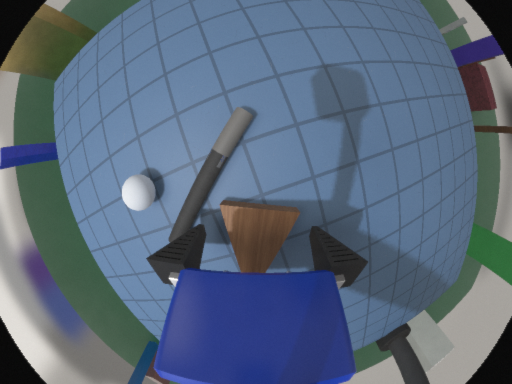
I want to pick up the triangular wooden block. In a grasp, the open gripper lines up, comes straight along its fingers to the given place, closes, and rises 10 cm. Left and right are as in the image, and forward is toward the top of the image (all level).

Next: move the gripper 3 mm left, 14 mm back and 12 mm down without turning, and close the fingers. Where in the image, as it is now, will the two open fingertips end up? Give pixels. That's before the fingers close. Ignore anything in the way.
(206, 238) and (302, 239)

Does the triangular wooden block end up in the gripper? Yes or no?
Yes

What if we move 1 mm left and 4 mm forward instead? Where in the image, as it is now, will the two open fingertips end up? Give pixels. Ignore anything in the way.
(203, 225) and (309, 227)

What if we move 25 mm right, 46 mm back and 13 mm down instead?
(237, 265) and (323, 264)
